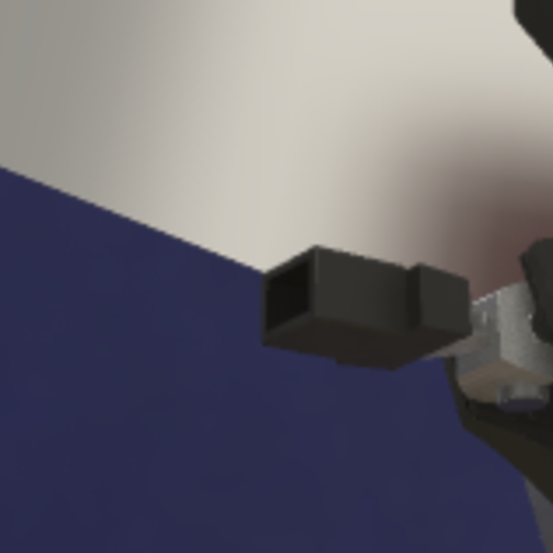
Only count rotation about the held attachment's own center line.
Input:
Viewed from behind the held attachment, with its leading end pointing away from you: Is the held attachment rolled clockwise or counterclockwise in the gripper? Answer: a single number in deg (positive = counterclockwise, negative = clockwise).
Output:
18
